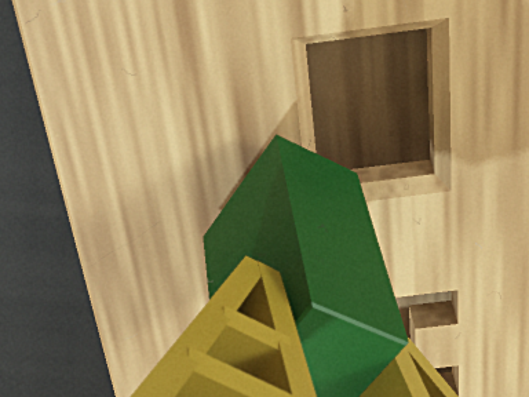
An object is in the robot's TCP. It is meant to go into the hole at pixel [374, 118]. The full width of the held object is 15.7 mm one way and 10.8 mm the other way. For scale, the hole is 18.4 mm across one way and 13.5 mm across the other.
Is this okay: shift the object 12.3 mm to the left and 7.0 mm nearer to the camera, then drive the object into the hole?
No. That move goes the wrong way. Tilt the object's tail end 2 degrees to the left and 4 degrees nearer to the camera, pivoting on its tip. Twist it 38 degrees anticlockwise, as seen from its tail end. Move the object 12.3 mm to the right and 7.0 mm nearer to the camera. Then guide it straight in.
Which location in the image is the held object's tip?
x=278, y=204
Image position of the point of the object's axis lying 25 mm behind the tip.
x=308, y=357
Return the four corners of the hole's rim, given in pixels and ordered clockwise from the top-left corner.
x=306, y=50, x=434, y=33, x=437, y=181, x=320, y=195
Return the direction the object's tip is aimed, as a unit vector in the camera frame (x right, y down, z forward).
[-0.08, -0.62, 0.78]
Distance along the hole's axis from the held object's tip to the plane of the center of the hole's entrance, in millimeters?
2.6 mm
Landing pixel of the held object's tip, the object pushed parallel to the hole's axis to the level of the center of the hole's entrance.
x=277, y=191
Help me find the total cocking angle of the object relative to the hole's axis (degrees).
4 degrees
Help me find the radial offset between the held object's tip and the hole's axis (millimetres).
14.2 mm
